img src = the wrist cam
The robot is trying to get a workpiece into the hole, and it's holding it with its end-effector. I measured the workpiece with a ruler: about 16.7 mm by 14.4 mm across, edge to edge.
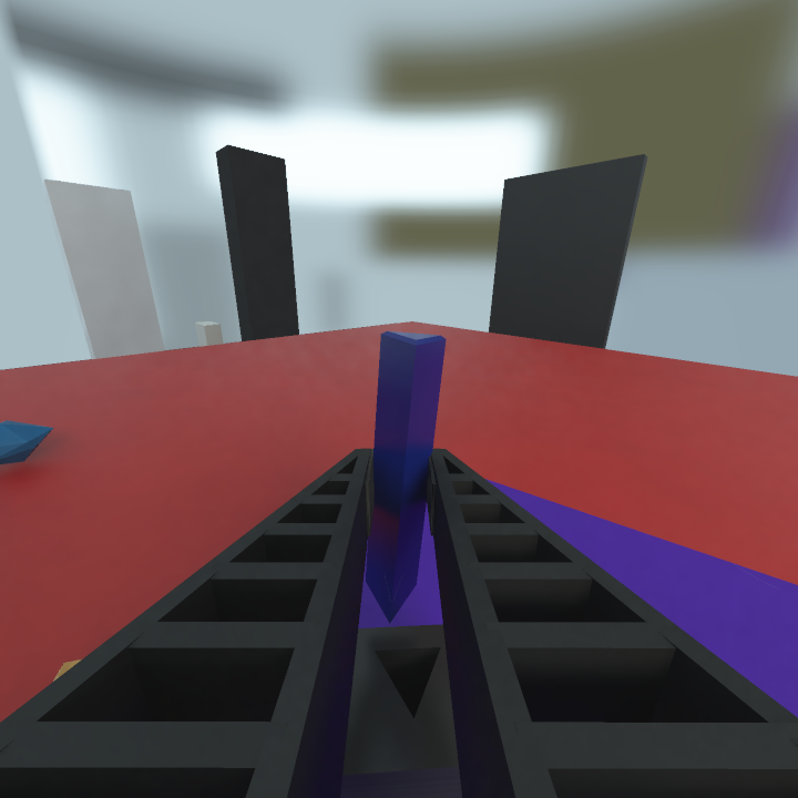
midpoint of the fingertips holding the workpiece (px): (400, 471)
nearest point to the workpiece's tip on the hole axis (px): (410, 641)
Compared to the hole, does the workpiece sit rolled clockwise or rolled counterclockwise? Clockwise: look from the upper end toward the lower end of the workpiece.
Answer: clockwise
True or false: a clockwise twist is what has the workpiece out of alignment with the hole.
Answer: True
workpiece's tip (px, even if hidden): (390, 597)
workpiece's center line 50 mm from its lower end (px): (403, 453)
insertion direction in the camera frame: [-0.02, 0.94, 0.34]
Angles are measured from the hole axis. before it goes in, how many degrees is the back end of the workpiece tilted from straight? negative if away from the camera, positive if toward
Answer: -2°
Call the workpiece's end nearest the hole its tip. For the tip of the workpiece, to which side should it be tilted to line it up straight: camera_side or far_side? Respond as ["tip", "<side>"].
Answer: ["tip", "far_side"]
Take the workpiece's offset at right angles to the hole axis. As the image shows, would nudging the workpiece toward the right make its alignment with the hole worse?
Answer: No
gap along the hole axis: 12 mm
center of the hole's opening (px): (409, 669)
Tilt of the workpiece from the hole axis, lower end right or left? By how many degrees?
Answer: left, 4°
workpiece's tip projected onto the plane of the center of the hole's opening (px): (390, 624)
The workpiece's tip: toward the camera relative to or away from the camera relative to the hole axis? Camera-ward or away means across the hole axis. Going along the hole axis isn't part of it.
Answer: away
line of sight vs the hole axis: 32°
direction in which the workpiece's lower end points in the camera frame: [-0.08, 0.95, 0.31]
